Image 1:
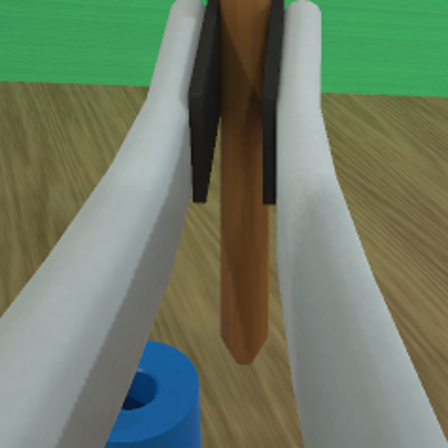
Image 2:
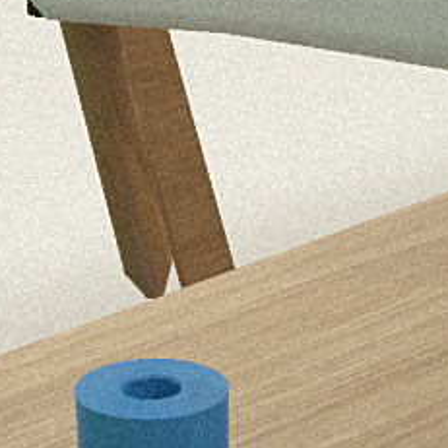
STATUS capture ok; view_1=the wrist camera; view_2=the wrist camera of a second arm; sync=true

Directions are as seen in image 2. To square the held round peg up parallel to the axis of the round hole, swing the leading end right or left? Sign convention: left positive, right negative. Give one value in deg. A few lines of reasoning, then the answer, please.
Leading end at (155, 295)
20 mm back along its center line: (108, 105)
If it were straight, that would be at (149, 100)
The difference has a component of 41.4 px left
At about 10.21 px/mm, that's 41.4 / 10.21 = 4.1 mm
Its rear end leans asin(4.1 / 20) = 12° that way, so its leading end points right
Answer: 12
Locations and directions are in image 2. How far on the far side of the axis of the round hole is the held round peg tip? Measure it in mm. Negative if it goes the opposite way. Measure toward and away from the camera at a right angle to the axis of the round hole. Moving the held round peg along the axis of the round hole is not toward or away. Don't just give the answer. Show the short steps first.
Image 2: leading end at (155, 295), round hole at (151, 386)
Image 1: leading end at (244, 359), round hole at (131, 388)
Let g be the gap along the axis, d the offset away from image 2's camera, and s the offset to the right in image 2
s ≈ 0.6 mm
In image 2 it looks 9.7 mm out along the axis: 0.92 g + 0.39 d = 9.7
In image 1 it looks 12.4 mm across the axis (right is positive): 0.98 d - 0.21 s = 12.4
Solving: g = 5.1 mm, d = 12.8 mm
Answer: 12.8
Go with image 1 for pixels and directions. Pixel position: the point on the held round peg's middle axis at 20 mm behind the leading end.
(245, 191)
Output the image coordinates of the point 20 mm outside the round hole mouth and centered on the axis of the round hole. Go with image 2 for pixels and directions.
(145, 181)
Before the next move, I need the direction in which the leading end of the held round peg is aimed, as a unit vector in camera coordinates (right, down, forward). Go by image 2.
[0.20, 0.87, 0.45]
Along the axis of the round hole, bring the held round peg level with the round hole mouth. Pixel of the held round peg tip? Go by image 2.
(156, 340)
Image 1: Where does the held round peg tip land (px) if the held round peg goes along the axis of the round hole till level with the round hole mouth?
(244, 394)
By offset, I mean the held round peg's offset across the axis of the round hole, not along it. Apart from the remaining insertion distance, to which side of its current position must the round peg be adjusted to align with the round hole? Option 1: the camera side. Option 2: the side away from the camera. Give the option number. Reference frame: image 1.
2
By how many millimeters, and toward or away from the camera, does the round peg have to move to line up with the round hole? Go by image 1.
2.4 mm away from the camera.
